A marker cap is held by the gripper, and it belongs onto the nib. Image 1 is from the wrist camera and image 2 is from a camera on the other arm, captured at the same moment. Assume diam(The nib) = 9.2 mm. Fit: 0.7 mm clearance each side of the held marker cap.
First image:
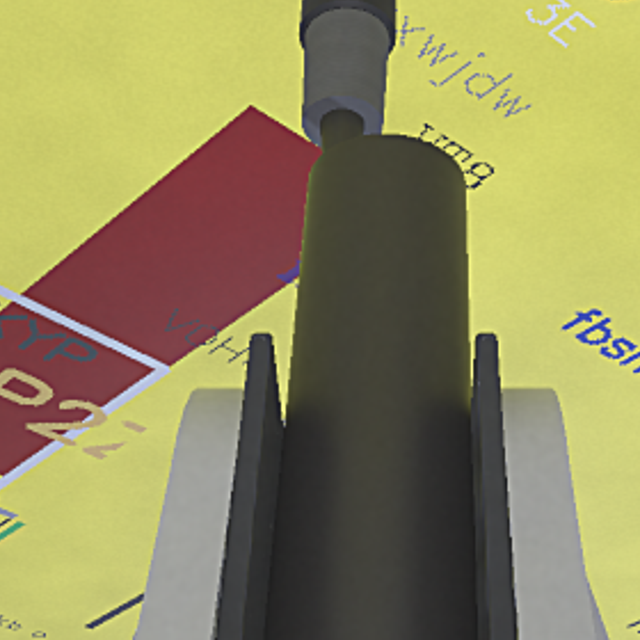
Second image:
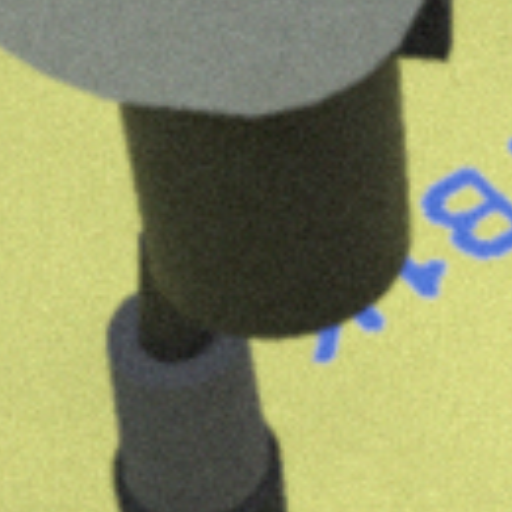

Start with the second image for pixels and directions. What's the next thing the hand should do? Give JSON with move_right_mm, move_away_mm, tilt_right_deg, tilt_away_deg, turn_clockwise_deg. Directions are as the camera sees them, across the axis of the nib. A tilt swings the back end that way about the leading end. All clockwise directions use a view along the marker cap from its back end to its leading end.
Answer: {"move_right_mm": -6.3, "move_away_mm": 7.2, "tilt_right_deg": 1, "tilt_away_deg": -1, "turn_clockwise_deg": 0}
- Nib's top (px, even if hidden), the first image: x=338, y=188
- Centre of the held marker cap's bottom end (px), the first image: x=387, y=183
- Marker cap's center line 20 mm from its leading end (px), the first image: x=379, y=391
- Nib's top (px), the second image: x=161, y=238
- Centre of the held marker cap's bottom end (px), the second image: x=281, y=241
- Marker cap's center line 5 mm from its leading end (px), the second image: x=272, y=176
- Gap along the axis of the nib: 0.0066 m
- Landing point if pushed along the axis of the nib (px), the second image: x=288, y=321
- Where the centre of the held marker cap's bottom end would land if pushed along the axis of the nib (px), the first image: x=388, y=128
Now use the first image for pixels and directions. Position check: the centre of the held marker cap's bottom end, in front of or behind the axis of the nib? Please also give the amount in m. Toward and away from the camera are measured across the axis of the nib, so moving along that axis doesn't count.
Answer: In front, 0.0085 m
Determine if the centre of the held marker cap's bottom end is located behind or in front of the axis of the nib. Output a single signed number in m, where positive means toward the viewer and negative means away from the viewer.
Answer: 0.0085
